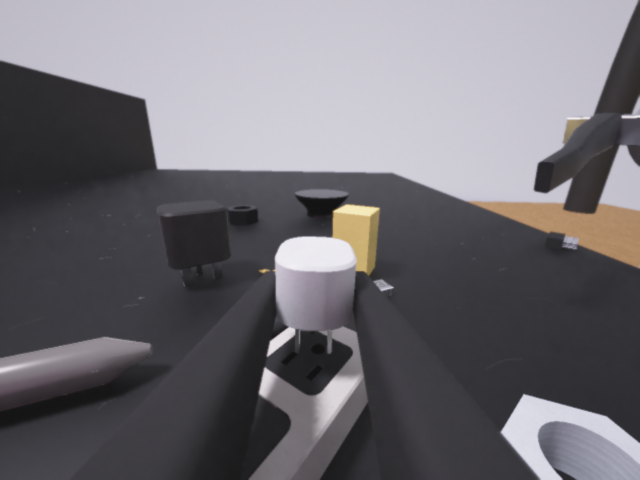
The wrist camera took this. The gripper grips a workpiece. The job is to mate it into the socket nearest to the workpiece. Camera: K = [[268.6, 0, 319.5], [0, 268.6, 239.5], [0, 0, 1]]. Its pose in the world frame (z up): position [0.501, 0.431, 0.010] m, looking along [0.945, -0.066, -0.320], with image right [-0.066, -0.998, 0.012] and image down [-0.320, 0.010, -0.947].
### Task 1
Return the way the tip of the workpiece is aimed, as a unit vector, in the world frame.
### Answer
[-0.03, 0.02, -1.00]
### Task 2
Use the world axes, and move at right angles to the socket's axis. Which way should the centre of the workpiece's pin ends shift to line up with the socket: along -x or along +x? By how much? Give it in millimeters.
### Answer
-x, 5 mm
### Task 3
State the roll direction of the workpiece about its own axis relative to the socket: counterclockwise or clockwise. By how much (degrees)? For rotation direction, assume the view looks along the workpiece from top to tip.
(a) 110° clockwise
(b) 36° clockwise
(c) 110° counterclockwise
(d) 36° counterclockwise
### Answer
d
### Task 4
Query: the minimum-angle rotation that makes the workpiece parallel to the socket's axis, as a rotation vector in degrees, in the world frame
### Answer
[-1, -2, 0]
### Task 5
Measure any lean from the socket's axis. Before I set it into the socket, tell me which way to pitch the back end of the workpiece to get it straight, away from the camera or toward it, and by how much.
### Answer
Toward the camera by 2°
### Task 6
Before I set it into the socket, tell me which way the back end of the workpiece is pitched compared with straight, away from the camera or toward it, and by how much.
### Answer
Away from the camera by 2°
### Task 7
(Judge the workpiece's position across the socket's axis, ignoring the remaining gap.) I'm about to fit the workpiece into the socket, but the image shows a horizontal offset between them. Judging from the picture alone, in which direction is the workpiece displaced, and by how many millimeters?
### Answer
Right, 2 mm.
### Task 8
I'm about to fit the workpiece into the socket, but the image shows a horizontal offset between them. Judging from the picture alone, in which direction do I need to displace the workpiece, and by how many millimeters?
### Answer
Left, 2 mm.
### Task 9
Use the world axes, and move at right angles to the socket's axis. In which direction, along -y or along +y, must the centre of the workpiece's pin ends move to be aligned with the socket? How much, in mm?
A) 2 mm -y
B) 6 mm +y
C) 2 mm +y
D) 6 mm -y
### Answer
C
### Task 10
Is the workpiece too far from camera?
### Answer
Yes
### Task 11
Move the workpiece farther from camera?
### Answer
No
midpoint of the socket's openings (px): (309, 356)
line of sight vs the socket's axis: 48°
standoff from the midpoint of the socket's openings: 4 mm
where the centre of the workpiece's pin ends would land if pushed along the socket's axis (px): (313, 348)
